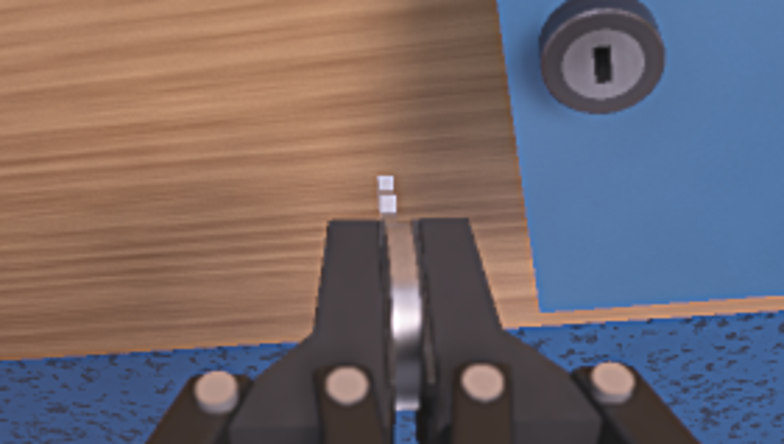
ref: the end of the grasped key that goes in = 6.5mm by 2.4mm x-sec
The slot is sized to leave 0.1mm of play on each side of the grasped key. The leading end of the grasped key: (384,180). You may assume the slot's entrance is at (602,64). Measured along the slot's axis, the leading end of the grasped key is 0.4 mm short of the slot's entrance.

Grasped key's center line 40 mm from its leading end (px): (403,342)
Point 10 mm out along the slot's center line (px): (610,99)
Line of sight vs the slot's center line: 31 deg
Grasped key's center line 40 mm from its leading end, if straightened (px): (363,354)
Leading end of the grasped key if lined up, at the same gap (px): (603,66)
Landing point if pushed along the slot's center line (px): (384,178)
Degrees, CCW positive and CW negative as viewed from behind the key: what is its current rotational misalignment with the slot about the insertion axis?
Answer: -11°
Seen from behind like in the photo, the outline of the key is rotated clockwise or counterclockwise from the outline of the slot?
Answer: clockwise
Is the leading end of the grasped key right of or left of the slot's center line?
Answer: Left
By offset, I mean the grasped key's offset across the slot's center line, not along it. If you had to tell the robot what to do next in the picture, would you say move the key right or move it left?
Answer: I'd say move it right.
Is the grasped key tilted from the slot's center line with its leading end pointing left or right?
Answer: Left
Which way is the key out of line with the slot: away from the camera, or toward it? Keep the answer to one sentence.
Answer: It is out of line away from the camera.
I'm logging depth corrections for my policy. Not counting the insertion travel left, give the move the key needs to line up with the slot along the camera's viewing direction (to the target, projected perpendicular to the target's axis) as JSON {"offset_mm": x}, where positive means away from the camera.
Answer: {"offset_mm": -21.4}
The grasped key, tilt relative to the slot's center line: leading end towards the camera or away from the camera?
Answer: Away
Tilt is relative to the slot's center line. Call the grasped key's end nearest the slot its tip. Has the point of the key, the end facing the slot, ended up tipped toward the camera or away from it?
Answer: Away from it
